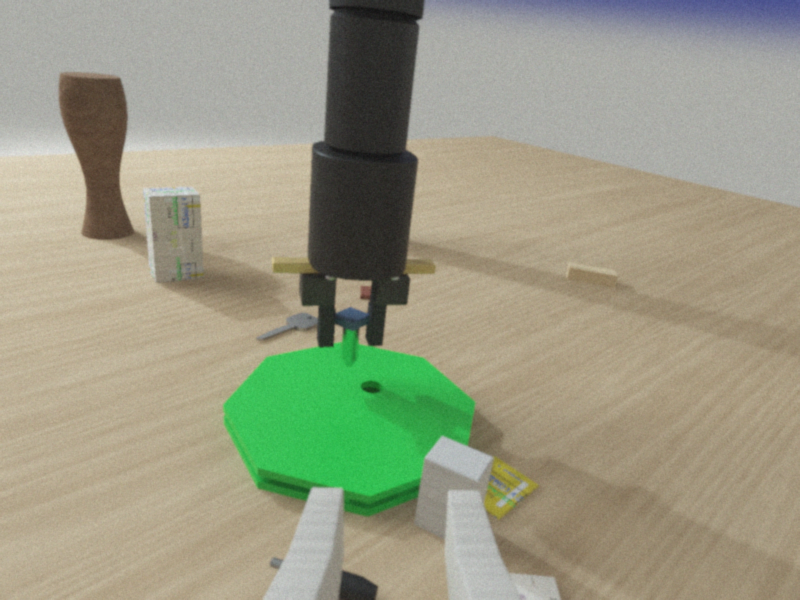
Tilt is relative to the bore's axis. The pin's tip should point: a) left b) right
a

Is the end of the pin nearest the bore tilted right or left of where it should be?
right

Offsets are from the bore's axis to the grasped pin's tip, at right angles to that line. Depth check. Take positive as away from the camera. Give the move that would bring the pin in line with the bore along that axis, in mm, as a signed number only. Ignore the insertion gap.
-8.2

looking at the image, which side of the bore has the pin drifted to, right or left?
left
